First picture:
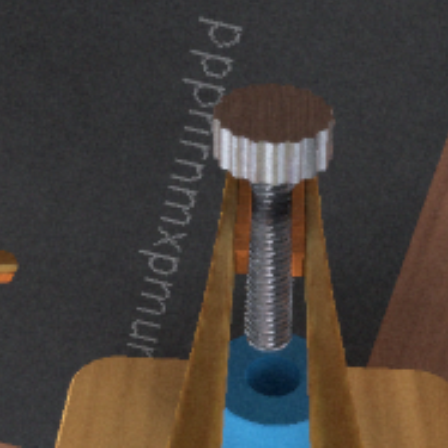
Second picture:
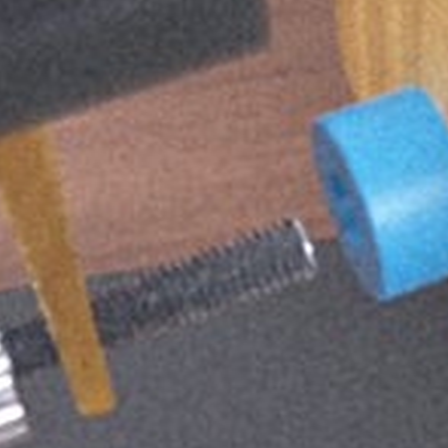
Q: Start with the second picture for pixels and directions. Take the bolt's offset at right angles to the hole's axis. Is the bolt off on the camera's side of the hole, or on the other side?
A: the other side

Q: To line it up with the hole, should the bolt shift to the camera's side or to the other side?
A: the camera's side

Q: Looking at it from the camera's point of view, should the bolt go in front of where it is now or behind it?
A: front

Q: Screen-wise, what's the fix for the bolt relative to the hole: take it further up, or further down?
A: Take it further up on the screen.

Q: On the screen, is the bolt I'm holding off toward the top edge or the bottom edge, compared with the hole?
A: bottom
